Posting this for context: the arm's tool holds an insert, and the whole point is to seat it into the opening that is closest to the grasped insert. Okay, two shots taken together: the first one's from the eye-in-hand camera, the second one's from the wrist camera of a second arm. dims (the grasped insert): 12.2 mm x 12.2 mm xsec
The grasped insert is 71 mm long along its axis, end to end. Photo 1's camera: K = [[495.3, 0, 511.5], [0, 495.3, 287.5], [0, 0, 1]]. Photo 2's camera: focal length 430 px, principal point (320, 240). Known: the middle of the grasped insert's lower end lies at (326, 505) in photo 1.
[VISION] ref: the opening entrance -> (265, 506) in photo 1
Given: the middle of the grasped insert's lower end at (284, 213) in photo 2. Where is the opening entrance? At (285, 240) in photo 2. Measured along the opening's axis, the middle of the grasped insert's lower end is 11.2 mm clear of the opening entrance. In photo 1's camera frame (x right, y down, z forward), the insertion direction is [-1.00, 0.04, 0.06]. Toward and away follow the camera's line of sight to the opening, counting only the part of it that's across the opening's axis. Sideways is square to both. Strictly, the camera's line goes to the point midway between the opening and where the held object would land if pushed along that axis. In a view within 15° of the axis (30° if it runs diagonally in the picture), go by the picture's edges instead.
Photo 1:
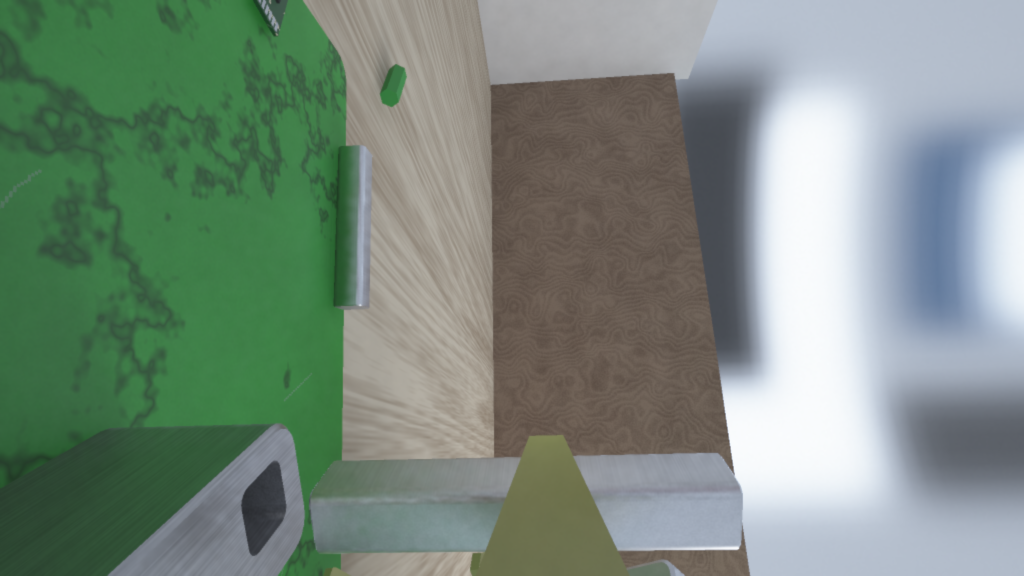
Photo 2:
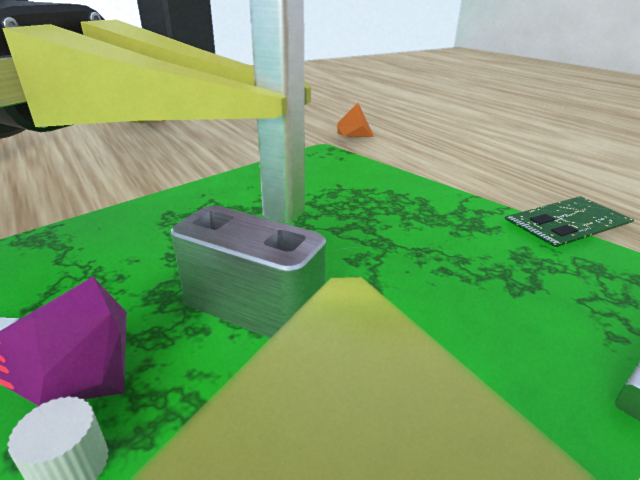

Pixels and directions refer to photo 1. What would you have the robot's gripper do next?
It's lined up and straight, so slide it straight in.
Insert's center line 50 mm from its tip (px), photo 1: (607, 500)
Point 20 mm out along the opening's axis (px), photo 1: (374, 504)
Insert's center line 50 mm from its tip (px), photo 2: (279, 63)
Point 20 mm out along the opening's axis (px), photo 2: (283, 190)
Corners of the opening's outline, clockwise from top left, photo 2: (260, 244), (279, 228), (308, 236), (291, 253)
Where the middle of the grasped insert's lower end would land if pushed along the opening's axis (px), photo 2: (285, 240)
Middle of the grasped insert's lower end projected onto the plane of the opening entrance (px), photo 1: (265, 506)
